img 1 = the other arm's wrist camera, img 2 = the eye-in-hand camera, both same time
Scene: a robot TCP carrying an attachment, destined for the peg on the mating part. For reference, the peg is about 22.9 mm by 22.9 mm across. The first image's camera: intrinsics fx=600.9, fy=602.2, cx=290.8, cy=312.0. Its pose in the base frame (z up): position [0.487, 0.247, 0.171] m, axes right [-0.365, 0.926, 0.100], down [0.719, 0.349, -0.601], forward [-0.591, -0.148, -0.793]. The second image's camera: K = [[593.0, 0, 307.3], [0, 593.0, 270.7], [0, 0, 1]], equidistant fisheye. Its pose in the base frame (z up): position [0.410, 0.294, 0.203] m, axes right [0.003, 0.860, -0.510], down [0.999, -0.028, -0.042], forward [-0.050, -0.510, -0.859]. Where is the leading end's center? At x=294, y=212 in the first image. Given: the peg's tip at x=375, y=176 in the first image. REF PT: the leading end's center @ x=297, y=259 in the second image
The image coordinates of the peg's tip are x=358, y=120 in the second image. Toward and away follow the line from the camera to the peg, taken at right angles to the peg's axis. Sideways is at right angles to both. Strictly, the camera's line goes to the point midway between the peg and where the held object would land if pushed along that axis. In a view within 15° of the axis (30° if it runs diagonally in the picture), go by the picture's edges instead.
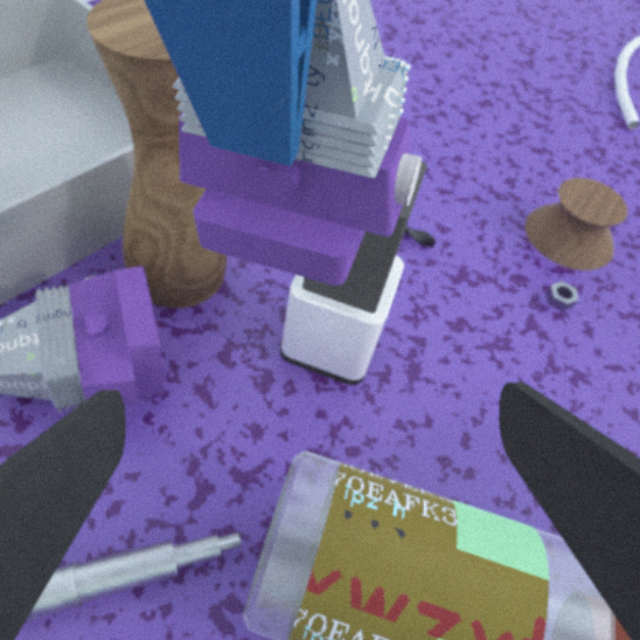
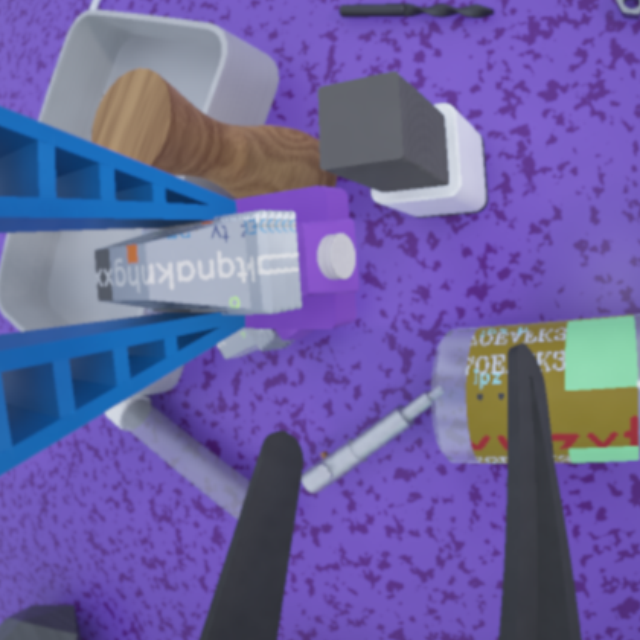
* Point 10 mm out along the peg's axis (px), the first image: x=384, y=143
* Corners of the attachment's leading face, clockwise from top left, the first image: x=254, y=148, x=385, y=180, x=342, y=289, x=196, y=247
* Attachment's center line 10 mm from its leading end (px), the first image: x=294, y=175
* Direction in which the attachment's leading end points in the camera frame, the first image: [0.01, 0.55, 0.83]
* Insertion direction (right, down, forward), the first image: [-0.10, 0.60, 0.79]
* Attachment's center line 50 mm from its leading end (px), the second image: x=121, y=273
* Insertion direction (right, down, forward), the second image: [0.51, 0.04, 0.86]
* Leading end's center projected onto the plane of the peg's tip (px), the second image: x=325, y=262
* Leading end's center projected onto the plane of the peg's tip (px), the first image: x=288, y=257
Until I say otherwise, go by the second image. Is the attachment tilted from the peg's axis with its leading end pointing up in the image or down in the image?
Up
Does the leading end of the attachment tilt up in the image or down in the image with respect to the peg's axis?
Up
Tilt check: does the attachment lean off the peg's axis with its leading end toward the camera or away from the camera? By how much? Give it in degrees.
Toward, 2 degrees
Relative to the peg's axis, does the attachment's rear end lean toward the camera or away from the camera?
Away
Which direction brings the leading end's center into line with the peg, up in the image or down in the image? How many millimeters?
Up, 36.5 mm
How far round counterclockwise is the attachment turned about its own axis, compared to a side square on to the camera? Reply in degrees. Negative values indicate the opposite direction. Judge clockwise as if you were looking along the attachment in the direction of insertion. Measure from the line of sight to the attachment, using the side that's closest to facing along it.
0
